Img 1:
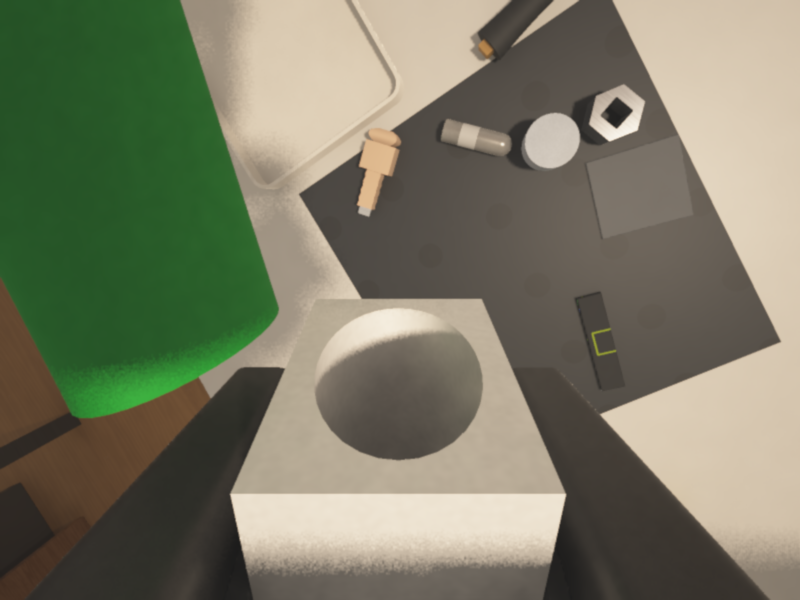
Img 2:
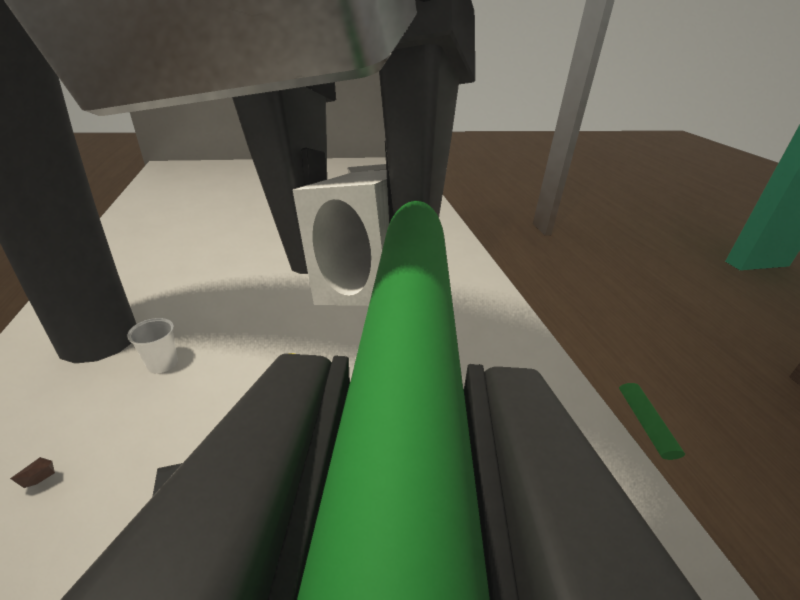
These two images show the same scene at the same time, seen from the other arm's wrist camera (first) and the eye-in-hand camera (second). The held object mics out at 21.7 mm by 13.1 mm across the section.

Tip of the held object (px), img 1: x=193, y=344
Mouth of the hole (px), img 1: x=398, y=363
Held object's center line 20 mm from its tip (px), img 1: x=96, y=99
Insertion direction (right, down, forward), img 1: [0.00, 0.91, 0.41]
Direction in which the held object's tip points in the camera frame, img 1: [0.21, 0.93, 0.30]
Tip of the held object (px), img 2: x=414, y=250
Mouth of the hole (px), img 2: x=341, y=249
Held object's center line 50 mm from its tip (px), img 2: x=405, y=408
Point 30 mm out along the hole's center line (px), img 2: x=272, y=296
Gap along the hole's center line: 2 mm
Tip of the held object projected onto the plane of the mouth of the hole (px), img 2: x=416, y=248
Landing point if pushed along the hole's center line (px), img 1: x=197, y=361
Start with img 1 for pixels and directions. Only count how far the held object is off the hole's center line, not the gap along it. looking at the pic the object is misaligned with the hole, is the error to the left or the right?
to the left
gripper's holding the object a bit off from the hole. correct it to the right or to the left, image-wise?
to the right
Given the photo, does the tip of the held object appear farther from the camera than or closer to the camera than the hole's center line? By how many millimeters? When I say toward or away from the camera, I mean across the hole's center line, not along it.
Farther, 5 mm
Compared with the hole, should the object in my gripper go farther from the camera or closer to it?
It should go closer to the camera.
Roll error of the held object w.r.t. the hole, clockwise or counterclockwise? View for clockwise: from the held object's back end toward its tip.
Clockwise
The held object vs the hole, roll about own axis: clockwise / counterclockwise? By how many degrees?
Clockwise, 8.9 degrees
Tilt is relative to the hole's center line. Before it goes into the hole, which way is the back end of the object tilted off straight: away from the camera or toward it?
The back end is tilted 9.2° away from the camera.
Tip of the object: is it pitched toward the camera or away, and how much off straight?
Toward, 9.2°
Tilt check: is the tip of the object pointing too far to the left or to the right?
right
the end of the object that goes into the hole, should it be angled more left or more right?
left
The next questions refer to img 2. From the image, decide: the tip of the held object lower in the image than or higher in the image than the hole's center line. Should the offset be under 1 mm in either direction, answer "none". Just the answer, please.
Higher
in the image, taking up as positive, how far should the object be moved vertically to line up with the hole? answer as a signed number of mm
-2 mm
